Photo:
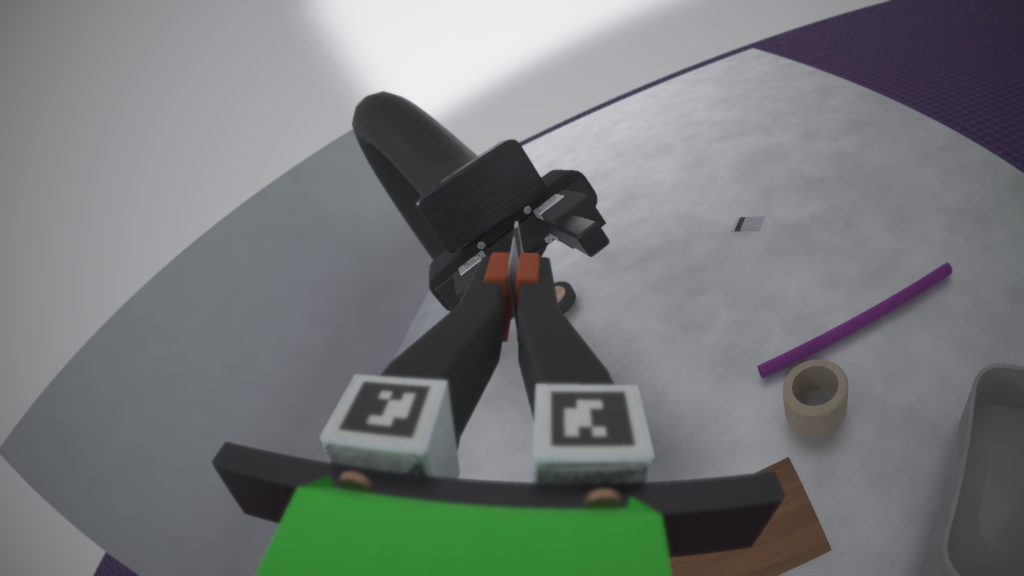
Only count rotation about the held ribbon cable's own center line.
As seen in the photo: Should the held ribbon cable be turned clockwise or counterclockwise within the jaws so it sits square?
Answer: clockwise
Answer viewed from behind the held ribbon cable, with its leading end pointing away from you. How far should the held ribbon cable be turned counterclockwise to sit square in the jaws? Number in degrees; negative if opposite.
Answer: -7
